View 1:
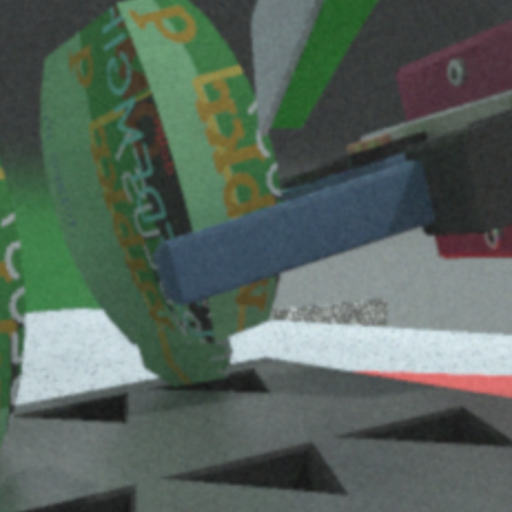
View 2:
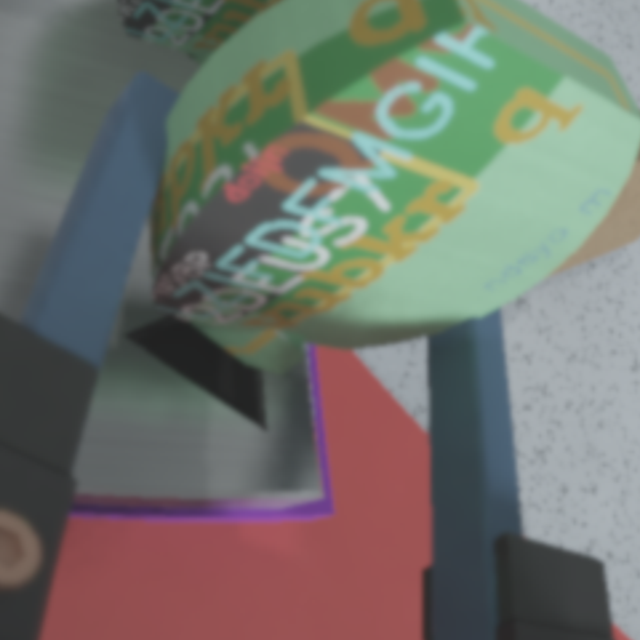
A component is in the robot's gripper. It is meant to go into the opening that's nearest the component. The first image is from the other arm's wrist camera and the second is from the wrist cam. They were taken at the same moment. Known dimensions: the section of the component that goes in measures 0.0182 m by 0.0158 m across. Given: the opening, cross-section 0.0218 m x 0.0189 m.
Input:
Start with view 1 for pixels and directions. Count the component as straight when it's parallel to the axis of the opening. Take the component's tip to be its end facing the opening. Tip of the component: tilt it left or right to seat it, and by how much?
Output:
Left by 12°
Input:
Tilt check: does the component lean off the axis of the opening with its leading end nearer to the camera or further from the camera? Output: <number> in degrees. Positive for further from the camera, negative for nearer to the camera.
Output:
0
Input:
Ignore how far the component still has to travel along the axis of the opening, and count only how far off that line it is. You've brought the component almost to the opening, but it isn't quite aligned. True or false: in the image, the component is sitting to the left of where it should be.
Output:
True
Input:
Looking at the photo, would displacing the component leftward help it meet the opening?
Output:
No
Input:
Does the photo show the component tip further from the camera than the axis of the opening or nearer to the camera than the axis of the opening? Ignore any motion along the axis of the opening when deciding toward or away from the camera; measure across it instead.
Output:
nearer
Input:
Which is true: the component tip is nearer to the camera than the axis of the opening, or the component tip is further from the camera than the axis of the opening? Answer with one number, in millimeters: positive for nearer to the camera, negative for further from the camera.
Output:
1.4
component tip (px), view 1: [208, 376]
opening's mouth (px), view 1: [222, 382]
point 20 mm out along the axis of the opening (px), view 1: [215, 271]
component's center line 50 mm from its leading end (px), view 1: [126, 96]
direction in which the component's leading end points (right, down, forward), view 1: [0.30, 0.93, 0.20]
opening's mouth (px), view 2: [217, 346]
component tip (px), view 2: [221, 324]
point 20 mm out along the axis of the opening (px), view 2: [287, 302]
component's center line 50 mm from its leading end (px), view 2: [471, 111]
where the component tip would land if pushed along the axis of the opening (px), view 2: [216, 328]
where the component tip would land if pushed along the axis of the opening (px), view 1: [208, 385]
